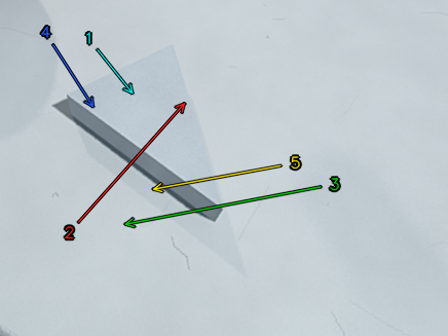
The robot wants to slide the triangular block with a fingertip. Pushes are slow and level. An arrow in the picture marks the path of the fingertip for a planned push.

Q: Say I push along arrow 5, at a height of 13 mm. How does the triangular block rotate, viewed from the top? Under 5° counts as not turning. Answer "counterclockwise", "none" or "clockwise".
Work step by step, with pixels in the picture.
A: The push goes from (280, 165) to (153, 189).
In the picture, it goes mostly left.
The center of mass is at (150, 119). Projected to the push's height, it's at (151, 115).
The push's line passes below the center of mass.
Pushing left, below the center of mass, turns it clockwise.
Answer: clockwise
